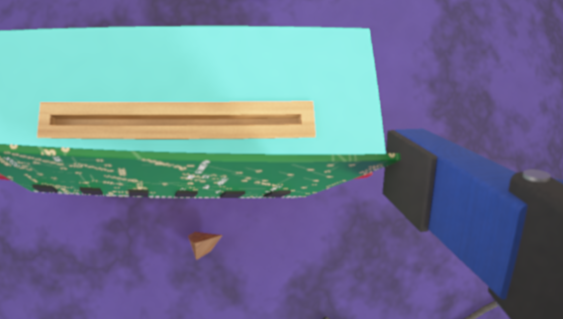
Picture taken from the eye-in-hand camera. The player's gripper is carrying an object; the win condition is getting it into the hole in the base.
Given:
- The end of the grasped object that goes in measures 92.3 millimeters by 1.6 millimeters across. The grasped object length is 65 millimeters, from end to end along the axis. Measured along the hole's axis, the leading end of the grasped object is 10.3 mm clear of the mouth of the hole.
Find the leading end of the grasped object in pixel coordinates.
(169,195)

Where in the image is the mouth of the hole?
(173,120)

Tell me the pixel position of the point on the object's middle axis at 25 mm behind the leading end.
(175,185)

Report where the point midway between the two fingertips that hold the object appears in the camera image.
(185,168)

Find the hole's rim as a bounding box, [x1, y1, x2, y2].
[50, 113, 301, 124]

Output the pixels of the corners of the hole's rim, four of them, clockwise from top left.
(51,114), (300,113), (301,124), (50,124)

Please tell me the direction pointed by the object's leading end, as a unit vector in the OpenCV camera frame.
[-0.23, 0.34, 0.91]

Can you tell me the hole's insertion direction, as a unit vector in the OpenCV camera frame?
[-0.08, 0.34, 0.94]

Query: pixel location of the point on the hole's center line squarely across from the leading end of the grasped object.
(170,111)

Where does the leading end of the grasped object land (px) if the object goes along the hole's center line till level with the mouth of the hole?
(172,198)

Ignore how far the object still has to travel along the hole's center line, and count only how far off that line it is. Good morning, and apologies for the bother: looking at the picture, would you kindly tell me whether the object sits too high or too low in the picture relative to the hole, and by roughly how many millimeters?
Too low, by 29 mm

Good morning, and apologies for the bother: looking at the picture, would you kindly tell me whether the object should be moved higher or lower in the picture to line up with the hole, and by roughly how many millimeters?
Higher, by 29 mm

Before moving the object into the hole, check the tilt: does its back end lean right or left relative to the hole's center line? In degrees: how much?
9 deg right

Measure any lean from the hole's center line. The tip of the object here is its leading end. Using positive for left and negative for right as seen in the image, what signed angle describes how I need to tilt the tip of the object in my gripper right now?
-9°

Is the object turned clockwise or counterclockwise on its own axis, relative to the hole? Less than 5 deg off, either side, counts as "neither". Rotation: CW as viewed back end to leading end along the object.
neither

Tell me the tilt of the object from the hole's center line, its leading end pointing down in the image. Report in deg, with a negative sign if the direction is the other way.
1

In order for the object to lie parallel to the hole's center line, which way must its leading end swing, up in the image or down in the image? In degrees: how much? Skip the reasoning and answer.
1 deg up
